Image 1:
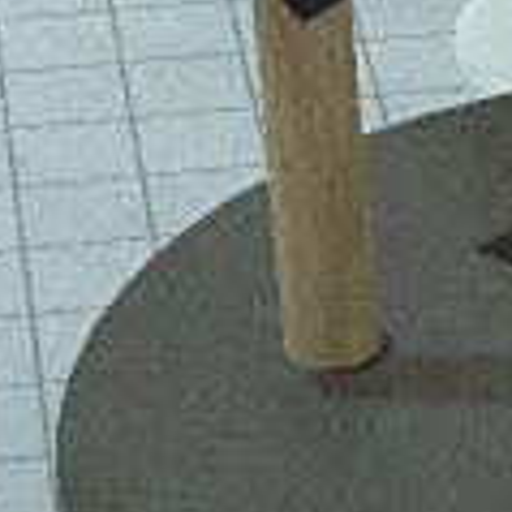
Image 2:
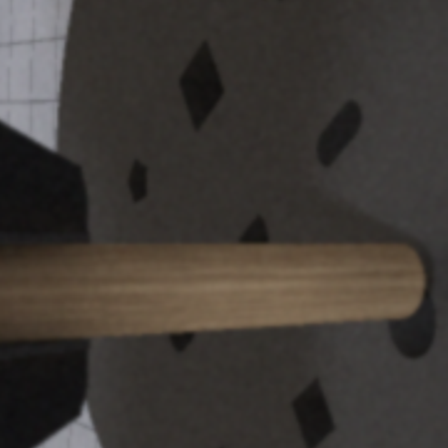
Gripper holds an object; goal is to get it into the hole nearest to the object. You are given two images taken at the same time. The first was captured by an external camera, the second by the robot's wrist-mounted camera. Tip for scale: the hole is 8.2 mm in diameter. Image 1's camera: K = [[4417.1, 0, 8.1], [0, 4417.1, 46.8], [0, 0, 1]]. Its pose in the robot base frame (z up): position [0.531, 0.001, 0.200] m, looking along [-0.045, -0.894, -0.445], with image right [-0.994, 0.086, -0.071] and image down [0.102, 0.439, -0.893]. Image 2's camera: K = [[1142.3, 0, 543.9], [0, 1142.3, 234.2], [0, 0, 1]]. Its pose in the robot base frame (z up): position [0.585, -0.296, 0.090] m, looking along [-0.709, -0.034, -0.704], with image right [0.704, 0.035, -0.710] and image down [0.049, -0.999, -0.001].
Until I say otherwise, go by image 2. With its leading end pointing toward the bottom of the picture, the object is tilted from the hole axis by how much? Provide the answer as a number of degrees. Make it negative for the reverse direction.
0
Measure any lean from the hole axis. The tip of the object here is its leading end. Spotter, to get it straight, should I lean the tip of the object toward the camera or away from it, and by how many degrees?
Toward the camera, 2°
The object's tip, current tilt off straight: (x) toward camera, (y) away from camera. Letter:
y
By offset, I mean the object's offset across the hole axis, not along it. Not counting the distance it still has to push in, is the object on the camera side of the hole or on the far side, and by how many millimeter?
On the camera side, 2.1 mm.
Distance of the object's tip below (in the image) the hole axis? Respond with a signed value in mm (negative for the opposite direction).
-4.2
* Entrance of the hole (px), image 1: [344, 346]
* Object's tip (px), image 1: [332, 343]
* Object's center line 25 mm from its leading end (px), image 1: [307, 70]
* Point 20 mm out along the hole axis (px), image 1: [335, 130]
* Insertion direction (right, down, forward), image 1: [0.07, 0.89, 0.45]
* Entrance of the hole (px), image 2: [411, 320]
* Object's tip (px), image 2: [399, 280]
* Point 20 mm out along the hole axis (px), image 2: [241, 331]
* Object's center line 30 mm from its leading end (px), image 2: [121, 289]
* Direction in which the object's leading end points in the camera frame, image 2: [0.68, 0.01, 0.73]
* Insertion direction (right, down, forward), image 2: [0.71, 0.00, 0.70]
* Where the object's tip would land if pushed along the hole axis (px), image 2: [422, 279]
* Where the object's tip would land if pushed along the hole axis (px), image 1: [333, 375]
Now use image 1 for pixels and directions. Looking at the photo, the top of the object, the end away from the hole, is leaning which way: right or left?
left
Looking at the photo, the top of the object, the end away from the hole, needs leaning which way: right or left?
right
